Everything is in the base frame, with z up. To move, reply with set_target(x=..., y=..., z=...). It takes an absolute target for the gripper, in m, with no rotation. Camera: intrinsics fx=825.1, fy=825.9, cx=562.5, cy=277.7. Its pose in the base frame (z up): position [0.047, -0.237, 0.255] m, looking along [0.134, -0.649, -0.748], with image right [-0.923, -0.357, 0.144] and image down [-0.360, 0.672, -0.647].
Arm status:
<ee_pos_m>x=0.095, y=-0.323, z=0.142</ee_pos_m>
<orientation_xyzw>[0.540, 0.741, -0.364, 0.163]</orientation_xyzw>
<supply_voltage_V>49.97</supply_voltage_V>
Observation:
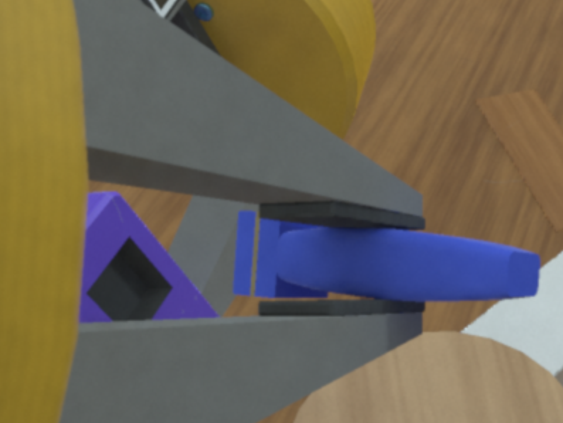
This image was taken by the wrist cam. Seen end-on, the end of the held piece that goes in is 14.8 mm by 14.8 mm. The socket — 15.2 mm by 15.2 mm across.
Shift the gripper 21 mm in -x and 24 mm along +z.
set_target(x=0.074, y=-0.323, z=0.166)

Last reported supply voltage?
49.97 V

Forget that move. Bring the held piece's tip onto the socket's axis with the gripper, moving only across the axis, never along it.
set_target(x=0.093, y=-0.320, z=0.138)
